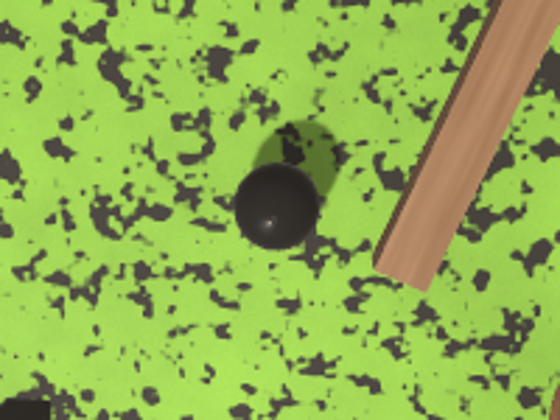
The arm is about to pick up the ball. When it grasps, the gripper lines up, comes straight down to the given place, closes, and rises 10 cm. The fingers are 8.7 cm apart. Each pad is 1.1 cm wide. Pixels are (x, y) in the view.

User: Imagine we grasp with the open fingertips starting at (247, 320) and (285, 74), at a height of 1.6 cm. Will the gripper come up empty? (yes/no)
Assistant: no
